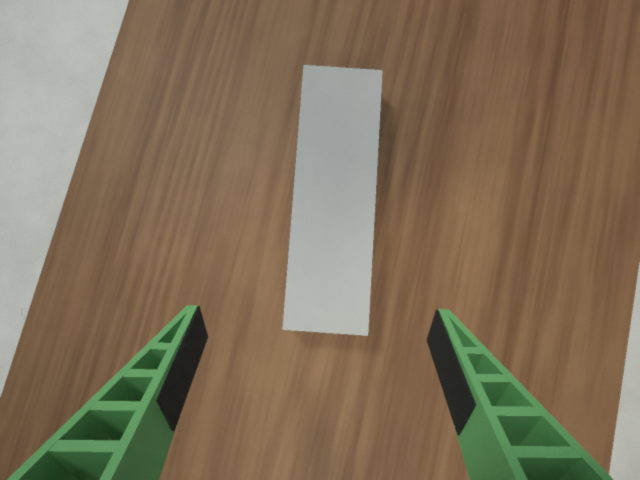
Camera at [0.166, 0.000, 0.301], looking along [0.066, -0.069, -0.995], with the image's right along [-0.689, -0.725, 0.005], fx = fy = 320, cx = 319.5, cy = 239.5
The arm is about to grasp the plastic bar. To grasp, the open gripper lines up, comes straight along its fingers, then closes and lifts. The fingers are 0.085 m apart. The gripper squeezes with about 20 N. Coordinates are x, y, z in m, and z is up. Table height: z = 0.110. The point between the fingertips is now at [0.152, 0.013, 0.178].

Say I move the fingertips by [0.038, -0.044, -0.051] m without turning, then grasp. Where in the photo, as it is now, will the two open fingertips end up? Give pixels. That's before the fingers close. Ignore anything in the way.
[251, 201] and [405, 203]

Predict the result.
It's held firmly, and lifts cleanly.

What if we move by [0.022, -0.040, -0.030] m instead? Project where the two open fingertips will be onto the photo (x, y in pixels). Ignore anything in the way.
[259, 219] and [435, 222]

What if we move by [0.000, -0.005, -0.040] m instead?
[239, 302] and [409, 305]

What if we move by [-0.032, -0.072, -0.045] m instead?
[378, 256] and [539, 259]

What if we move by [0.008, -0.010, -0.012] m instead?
[219, 285] and [423, 288]

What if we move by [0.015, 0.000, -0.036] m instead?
[210, 287] and [383, 290]
